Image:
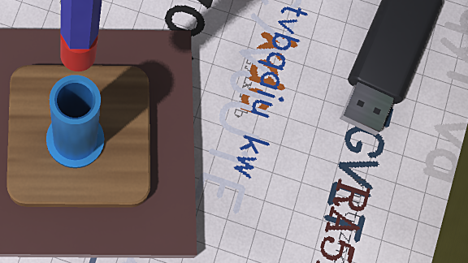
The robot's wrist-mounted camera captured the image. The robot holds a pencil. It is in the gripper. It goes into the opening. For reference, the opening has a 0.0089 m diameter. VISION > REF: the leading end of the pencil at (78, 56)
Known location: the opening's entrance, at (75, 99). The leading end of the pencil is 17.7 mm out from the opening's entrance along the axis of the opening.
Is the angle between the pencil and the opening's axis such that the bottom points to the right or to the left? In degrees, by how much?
1° left

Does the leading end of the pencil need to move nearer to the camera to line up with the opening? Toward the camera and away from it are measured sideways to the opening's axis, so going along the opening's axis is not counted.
yes
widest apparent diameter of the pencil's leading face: 26 px
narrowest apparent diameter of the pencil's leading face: 25 px
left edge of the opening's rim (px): (56, 99)
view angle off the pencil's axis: 20°
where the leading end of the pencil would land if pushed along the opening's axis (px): (77, 79)
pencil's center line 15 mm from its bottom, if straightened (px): (78, 33)
